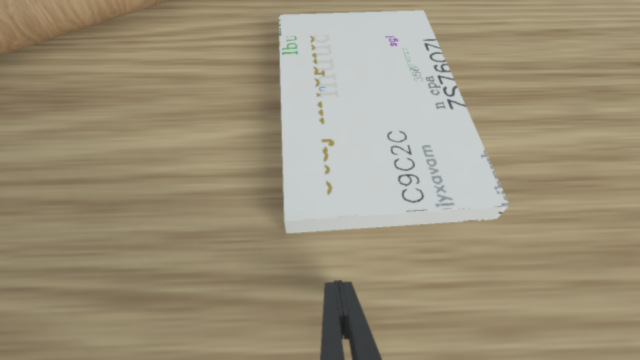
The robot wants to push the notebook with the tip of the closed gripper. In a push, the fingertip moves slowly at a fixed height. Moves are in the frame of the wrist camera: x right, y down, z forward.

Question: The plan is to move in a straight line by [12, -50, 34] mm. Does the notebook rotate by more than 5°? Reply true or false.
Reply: false

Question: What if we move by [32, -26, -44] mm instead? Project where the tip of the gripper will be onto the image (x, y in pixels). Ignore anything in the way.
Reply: [483, 239]

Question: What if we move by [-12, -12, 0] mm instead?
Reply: [303, 257]
